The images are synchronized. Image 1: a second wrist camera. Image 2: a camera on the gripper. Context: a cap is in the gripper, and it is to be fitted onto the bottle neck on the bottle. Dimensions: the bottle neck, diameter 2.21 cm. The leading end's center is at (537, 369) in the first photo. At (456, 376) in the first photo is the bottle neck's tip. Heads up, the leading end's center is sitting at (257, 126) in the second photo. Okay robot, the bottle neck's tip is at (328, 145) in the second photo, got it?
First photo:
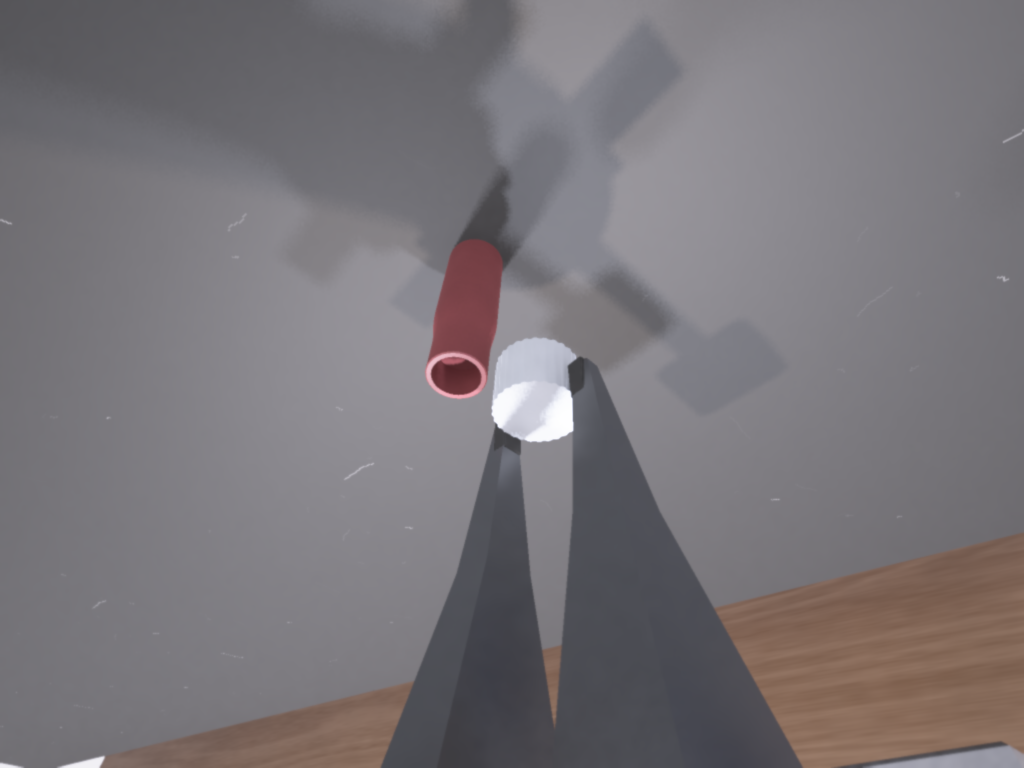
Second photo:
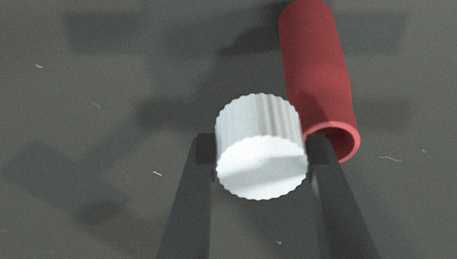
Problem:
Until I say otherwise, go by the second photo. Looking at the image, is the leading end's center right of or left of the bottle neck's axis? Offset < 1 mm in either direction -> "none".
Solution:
Left
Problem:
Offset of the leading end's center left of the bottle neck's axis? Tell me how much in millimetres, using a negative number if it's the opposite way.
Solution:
23.1
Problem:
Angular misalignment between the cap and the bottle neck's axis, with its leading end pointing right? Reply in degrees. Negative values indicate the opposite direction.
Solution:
-3
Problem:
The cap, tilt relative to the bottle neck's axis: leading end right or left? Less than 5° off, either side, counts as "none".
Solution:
none
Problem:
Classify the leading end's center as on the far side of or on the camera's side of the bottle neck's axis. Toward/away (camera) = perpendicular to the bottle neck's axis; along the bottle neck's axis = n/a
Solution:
Camera's side
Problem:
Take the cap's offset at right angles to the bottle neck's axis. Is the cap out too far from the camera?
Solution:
No
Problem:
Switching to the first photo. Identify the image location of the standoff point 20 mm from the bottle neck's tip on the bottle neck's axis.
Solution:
(449, 417)
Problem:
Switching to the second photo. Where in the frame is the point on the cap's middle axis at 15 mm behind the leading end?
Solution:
(261, 159)
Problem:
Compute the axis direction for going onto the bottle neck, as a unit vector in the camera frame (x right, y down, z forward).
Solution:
[0.01, -0.69, 0.73]
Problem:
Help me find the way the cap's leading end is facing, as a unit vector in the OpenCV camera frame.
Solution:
[-0.04, -0.67, 0.74]
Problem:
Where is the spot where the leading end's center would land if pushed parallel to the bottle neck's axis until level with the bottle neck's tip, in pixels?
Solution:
(256, 114)
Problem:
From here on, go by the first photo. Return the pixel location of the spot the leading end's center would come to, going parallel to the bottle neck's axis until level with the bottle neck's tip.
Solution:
(537, 358)
